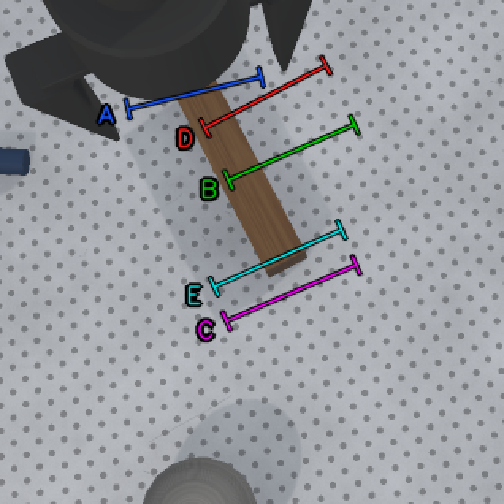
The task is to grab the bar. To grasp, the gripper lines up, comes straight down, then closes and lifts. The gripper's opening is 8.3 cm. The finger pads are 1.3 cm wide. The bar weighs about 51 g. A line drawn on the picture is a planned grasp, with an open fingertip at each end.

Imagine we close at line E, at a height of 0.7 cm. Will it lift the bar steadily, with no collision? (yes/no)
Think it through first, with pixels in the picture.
Open fingertips: (214, 286) and (341, 229)
Way in: clear.
The fingers overlap it by 1.9 cm from their tips.
Width at the pads: 2.5 cm
Once gripped, the pads press on it head-on.
Weight: about 51 g
Center of mass: (239, 173), 5.7 cm horizontally from the middle of where it's gripped
The pads can hold that.
Answer: yes
